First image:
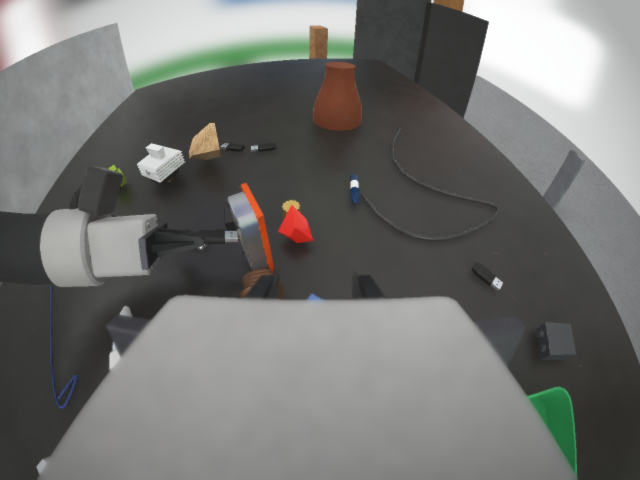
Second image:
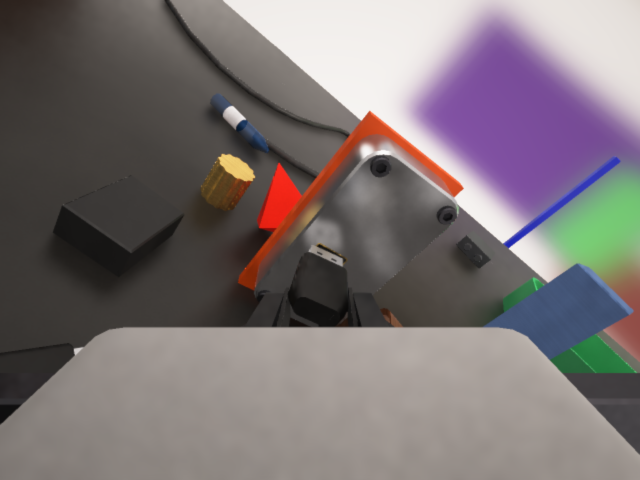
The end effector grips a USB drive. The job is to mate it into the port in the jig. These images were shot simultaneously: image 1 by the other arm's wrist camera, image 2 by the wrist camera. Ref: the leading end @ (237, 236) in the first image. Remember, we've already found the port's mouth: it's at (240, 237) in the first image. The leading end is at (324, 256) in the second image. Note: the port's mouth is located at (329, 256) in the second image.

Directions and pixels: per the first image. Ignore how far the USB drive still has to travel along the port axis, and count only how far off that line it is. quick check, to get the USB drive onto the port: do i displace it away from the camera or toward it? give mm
toward the camera, 1.3 mm
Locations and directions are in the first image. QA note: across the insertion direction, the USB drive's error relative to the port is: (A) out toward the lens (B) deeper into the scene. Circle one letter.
B
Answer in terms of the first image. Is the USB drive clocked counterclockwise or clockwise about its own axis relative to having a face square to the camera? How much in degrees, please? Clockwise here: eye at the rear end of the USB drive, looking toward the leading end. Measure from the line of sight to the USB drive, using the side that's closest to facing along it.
Can't tell exactly from this view: probably between 59° clockwise and 23° clockwise. I'd look again from closer, or from another side.
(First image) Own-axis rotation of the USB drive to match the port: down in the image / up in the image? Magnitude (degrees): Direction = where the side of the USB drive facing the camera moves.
Down, 11°
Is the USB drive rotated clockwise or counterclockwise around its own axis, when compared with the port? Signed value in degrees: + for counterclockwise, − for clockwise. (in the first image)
11
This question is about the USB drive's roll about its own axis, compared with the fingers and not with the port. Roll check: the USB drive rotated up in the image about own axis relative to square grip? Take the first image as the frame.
No
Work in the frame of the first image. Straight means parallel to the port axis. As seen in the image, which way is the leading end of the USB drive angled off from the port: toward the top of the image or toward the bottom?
bottom
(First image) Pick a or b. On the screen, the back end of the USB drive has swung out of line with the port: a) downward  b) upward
b
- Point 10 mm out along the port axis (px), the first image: (230, 241)
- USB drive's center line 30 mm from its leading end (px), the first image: (205, 237)
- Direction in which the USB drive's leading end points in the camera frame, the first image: [0.94, -0.02, 0.33]
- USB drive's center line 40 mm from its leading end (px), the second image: (316, 310)
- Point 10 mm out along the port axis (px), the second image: (330, 274)
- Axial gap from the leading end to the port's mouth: 1.8 mm
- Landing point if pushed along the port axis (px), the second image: (324, 253)
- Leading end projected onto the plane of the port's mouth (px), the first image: (239, 235)
